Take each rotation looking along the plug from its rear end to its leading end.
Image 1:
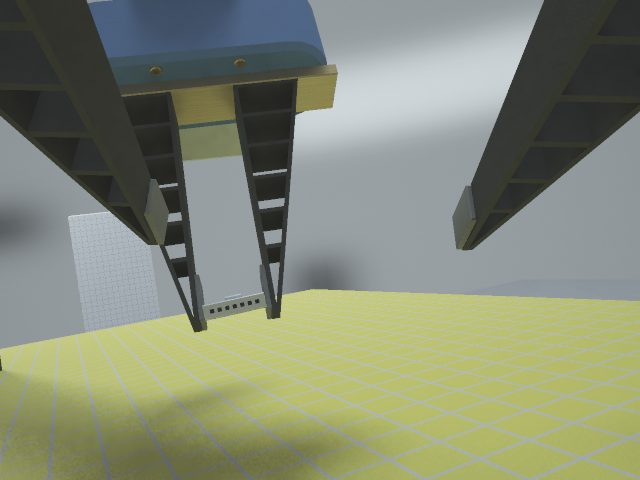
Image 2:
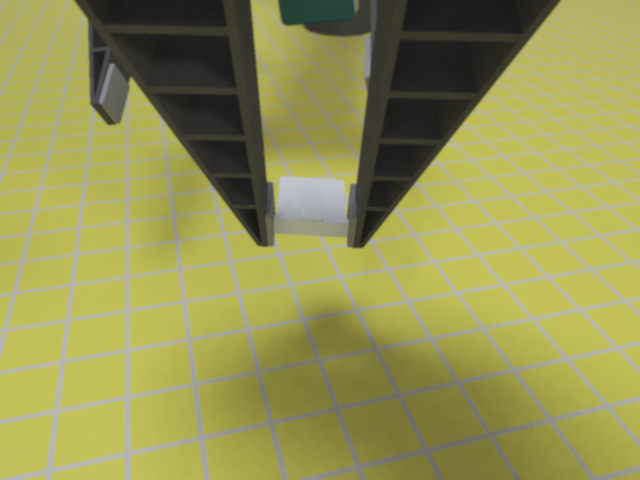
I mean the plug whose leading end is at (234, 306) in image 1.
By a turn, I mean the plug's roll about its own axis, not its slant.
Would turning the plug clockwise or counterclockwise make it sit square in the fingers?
counterclockwise

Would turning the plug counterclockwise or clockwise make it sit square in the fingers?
counterclockwise
